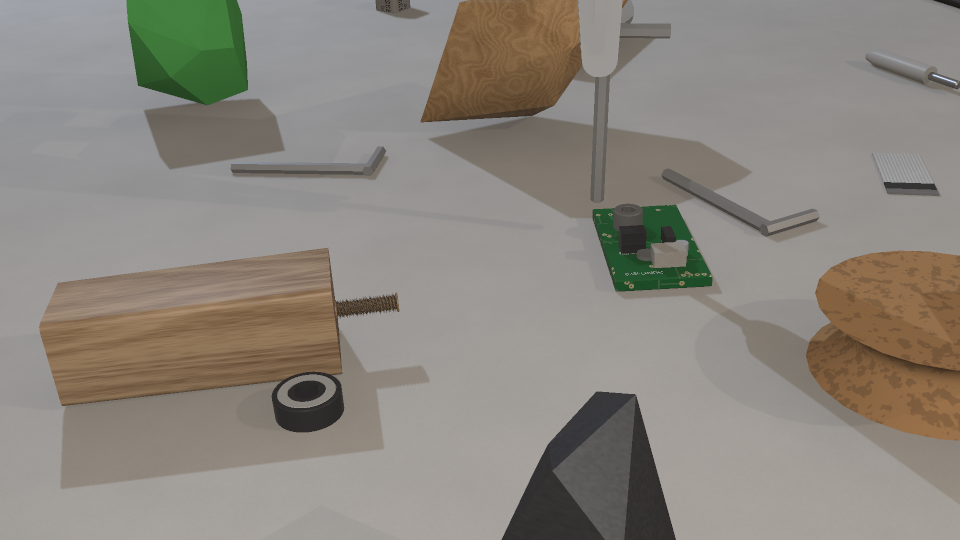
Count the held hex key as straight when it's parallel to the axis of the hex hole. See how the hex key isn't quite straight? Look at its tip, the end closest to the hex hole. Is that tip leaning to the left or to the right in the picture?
Left

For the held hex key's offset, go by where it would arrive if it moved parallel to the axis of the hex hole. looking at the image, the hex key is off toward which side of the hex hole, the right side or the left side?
the left side

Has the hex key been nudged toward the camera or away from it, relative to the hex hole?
Away from it

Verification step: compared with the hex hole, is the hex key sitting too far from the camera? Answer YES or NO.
YES

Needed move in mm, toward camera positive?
2.4 mm
